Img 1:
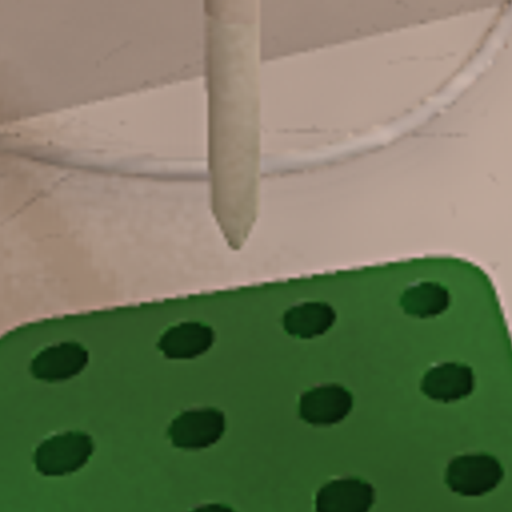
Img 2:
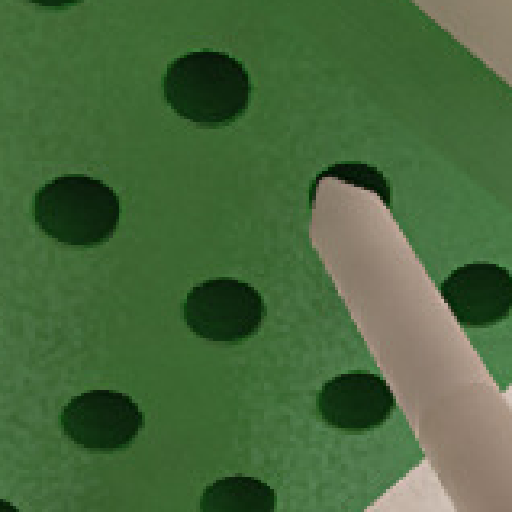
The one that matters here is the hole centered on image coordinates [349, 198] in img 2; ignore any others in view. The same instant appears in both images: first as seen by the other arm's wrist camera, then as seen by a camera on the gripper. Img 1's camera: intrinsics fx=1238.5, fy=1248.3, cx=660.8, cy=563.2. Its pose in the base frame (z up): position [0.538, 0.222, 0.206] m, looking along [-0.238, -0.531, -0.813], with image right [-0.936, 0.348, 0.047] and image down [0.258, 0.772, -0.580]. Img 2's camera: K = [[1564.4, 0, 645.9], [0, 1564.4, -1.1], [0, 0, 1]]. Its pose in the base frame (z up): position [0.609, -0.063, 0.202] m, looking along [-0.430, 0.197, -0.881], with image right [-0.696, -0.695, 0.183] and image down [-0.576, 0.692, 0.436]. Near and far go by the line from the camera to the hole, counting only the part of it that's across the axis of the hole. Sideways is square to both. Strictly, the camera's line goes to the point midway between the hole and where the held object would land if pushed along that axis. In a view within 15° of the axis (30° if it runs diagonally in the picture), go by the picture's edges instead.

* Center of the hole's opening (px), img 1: (307, 318)
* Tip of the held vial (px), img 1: (235, 246)
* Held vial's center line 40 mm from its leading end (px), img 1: (233, 39)
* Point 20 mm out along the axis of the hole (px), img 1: (288, 240)
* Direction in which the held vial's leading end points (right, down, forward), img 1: [-0.21, 0.75, 0.63]
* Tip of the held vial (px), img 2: (326, 185)
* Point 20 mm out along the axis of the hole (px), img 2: (352, 288)
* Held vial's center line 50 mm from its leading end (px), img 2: (485, 461)
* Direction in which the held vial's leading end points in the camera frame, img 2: [-0.46, -0.43, 0.78]
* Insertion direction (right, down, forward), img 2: [-0.18, -0.44, 0.88]
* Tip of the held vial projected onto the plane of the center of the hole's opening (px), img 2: (326, 121)
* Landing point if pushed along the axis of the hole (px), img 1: (252, 305)
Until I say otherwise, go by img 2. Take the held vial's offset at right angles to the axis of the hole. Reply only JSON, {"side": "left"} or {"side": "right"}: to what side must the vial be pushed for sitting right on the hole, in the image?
{"side": "right"}
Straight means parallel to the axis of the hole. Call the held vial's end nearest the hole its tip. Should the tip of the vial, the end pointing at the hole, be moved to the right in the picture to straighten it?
Yes
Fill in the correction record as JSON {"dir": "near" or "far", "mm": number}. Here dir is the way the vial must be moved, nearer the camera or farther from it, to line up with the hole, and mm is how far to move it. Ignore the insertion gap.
{"dir": "far", "mm": 11.8}
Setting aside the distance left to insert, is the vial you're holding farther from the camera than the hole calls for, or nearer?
Nearer
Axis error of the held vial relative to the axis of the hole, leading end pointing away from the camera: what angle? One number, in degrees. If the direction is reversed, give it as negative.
-1
